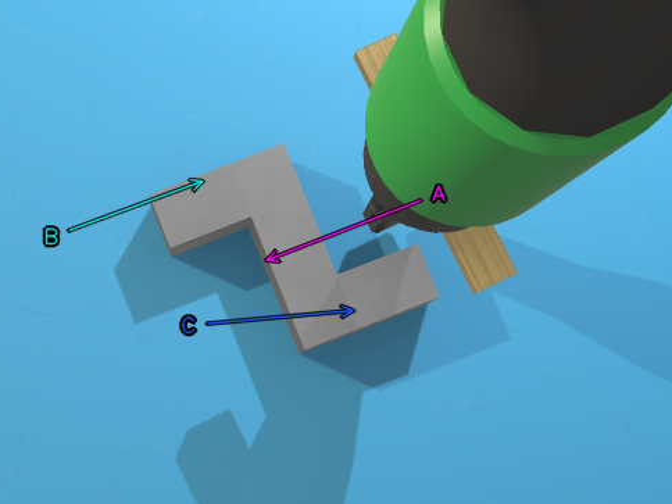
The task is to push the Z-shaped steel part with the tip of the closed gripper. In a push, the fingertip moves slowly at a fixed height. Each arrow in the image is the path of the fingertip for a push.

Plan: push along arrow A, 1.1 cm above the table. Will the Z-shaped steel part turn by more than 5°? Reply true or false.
false

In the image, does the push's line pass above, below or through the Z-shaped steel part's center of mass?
Through it

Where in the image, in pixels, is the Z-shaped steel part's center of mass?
(291, 250)

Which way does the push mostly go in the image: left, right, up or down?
left

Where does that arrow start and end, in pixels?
From (420, 200) to (266, 260)
